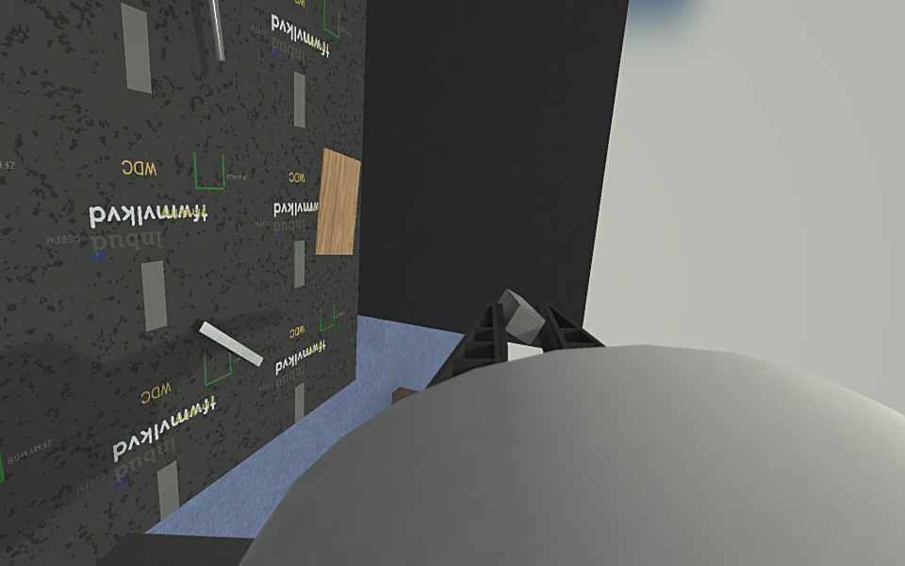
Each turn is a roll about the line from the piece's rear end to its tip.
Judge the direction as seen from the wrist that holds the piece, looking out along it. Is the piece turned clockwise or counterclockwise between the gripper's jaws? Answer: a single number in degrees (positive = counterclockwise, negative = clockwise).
-31.4
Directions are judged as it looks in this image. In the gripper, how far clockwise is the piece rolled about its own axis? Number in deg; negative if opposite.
31.4
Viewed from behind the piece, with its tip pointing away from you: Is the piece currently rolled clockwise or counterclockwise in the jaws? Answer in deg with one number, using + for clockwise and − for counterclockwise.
31.4
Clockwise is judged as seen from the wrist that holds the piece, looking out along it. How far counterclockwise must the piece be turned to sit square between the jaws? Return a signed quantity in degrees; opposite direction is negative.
31.4
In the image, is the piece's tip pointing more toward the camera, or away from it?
away
